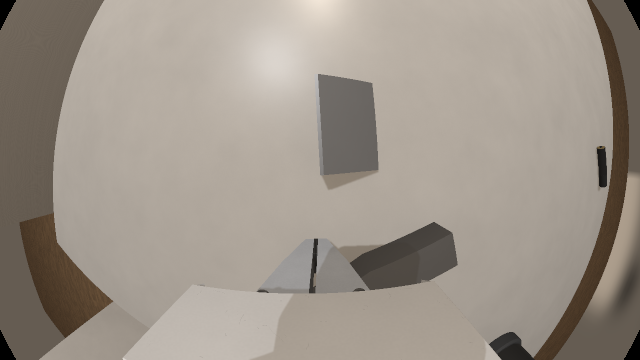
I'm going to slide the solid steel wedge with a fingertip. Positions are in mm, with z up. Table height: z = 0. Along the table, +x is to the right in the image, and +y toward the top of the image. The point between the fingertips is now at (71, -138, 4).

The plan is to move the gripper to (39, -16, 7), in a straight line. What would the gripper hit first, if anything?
Nothing

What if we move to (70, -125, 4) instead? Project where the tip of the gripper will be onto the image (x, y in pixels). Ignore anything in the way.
(314, 230)
